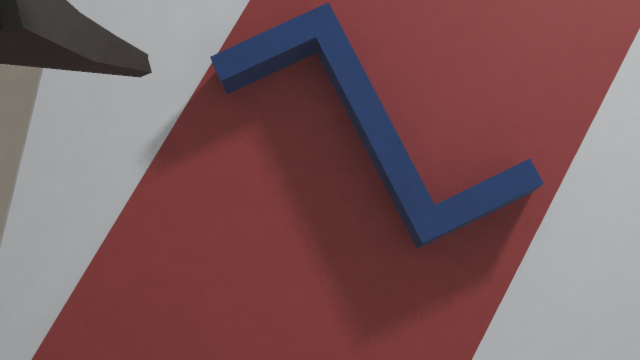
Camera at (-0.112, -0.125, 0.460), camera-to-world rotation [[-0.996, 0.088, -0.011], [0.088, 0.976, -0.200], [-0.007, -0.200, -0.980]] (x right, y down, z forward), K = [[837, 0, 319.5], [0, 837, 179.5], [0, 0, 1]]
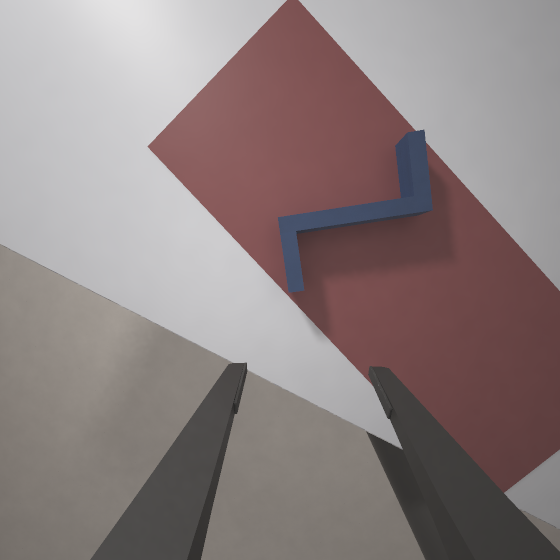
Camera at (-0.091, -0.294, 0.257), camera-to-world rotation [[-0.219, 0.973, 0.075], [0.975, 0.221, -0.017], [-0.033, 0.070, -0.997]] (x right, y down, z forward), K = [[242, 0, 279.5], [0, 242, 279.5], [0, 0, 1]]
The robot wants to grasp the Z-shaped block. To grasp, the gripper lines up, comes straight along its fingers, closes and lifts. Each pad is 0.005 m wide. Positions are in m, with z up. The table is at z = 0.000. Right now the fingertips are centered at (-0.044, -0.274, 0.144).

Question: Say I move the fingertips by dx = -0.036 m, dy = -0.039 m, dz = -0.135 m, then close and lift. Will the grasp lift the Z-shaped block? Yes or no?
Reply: No

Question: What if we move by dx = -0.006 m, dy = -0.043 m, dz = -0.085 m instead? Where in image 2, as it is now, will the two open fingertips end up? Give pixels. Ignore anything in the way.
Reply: (216, 305) and (285, 306)

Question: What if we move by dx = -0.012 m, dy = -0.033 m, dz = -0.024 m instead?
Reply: (203, 317) and (303, 319)
